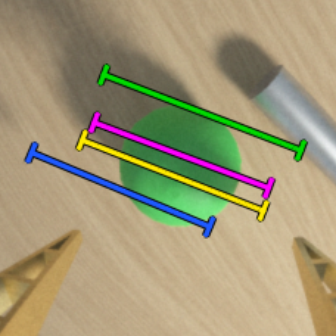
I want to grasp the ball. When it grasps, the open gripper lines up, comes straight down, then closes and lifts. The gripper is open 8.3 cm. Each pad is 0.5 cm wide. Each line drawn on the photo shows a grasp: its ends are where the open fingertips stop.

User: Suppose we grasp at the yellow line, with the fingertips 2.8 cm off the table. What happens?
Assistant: It's held firmly, and lifts cleanly.
